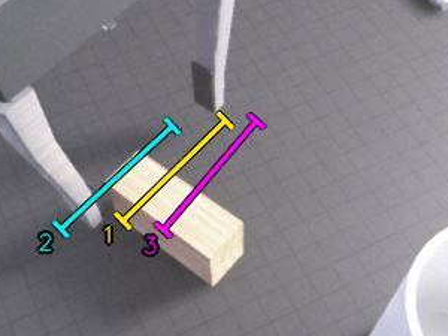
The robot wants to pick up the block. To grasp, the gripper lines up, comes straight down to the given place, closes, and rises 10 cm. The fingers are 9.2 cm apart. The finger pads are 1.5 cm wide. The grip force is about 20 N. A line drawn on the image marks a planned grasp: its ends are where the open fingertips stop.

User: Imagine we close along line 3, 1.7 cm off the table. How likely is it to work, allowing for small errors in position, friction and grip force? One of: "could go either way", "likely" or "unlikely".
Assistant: unlikely
